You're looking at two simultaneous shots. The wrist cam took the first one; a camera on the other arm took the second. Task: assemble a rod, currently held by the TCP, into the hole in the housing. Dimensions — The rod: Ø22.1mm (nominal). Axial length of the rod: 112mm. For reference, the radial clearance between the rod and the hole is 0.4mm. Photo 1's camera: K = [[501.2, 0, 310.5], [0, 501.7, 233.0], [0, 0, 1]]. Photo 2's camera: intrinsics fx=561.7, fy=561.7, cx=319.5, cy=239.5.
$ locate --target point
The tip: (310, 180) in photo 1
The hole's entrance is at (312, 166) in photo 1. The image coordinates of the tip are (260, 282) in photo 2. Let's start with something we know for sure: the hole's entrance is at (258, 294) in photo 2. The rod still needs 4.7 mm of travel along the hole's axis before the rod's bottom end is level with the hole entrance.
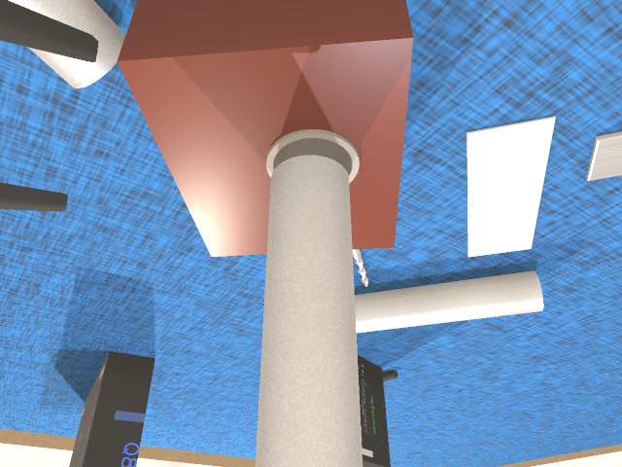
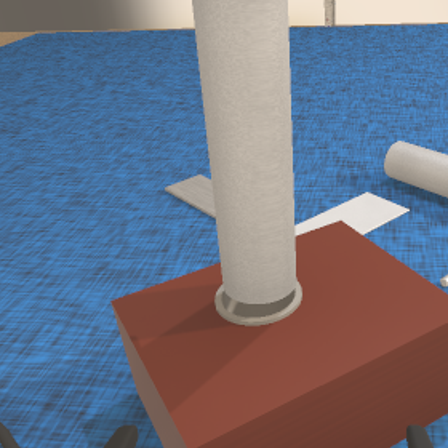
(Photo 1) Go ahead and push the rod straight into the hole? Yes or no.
No. Swing the rod's tail end 2 degrees toward the viewer, pivoting on its tip. Shift the rod 0.8 mm to the right and 0.7 mm toward the viewer. Then guide it straight in.
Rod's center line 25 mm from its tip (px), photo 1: (309, 257)
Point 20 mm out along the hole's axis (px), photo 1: (313, 223)
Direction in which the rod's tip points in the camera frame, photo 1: [0.00, -0.85, 0.53]
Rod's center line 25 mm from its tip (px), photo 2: (254, 208)
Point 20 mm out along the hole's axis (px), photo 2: (251, 238)
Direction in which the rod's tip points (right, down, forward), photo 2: [0.00, 0.87, 0.50]
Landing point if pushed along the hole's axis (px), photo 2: (261, 294)
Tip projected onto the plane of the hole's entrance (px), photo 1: (309, 168)
